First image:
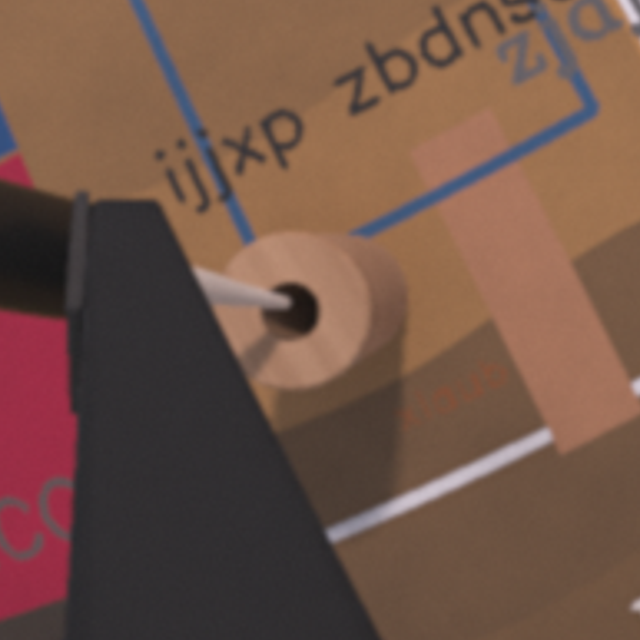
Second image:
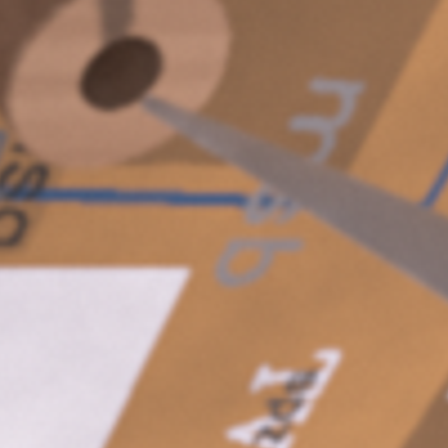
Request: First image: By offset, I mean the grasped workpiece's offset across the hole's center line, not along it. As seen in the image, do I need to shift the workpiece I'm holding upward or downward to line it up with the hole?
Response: downward

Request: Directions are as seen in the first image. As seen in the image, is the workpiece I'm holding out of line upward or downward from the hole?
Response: upward

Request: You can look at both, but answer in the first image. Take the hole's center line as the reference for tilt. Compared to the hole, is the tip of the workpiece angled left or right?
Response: Right.

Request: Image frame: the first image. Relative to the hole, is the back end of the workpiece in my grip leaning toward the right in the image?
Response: No

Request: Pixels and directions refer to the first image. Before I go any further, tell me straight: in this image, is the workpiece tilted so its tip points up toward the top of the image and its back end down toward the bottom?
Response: No

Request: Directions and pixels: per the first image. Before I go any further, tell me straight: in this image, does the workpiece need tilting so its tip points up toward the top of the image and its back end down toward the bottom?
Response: Yes
